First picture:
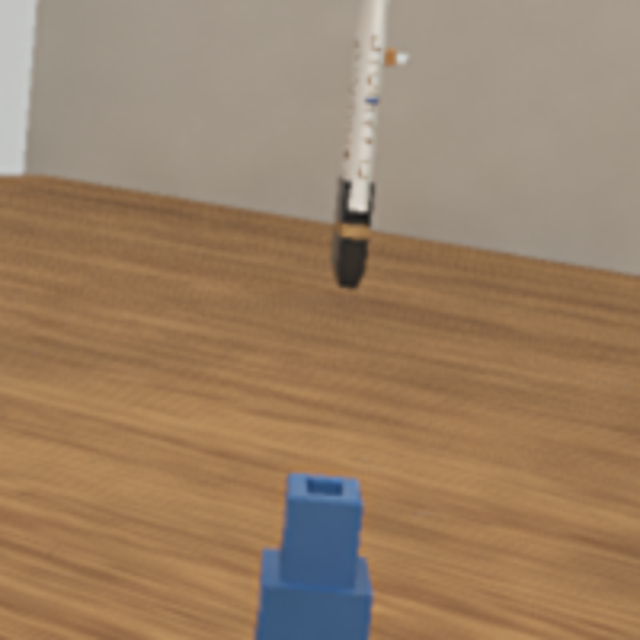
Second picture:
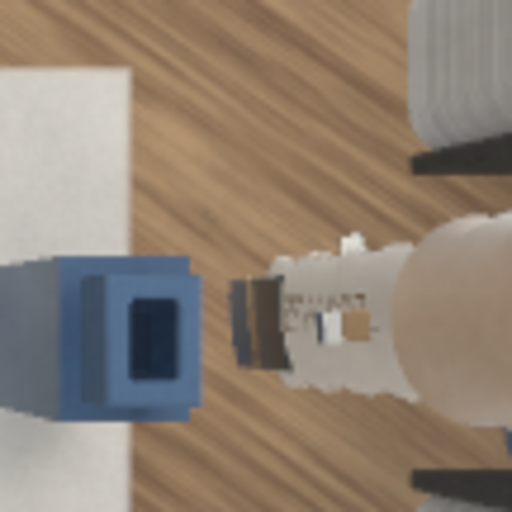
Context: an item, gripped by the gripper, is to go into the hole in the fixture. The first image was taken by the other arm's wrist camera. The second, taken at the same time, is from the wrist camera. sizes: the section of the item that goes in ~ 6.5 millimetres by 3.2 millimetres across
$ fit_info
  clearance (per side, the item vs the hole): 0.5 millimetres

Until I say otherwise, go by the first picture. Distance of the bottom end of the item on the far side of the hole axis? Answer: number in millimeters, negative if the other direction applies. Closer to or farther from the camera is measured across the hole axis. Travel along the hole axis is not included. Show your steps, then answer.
The first picture: tip at (345, 286), hole at (324, 486)
The second picture: tip at (244, 321), hole at (154, 340)
Let g be the gap along the axis, d the offset away from the first picture's camera, and s the offset to the right in the first picture
s ≈ 0.0 mm
In the first picture it looks 22.6 mm out along the axis: 0.97 g + 0.23 d = 22.6
In the second picture it looks -1.6 mm across the axis (down is positive): 1.0 d - 0.02 s = -1.6
Solving: g = 23.7 mm, d = -1.6 mm
Answer: -1.6

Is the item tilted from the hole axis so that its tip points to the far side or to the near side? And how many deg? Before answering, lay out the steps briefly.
If it were straight, the item would be seen about 82° from end-on
It's seen about 82° from end-on
Its rear end leans 82 - 82 = 0°
Answer: 0°

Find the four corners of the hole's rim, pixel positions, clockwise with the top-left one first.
(306, 477), (341, 480), (344, 496), (307, 493)

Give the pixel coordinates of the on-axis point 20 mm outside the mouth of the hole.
(342, 315)

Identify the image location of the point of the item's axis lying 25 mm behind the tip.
(368, 62)

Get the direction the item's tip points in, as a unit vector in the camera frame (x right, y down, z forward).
[-0.10, 0.98, 0.15]

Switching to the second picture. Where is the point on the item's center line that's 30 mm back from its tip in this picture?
(419, 321)

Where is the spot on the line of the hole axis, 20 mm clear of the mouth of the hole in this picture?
(228, 343)

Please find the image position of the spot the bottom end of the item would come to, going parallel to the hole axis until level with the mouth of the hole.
(155, 321)

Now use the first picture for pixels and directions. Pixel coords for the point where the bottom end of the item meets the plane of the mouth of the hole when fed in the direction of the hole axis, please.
(324, 490)
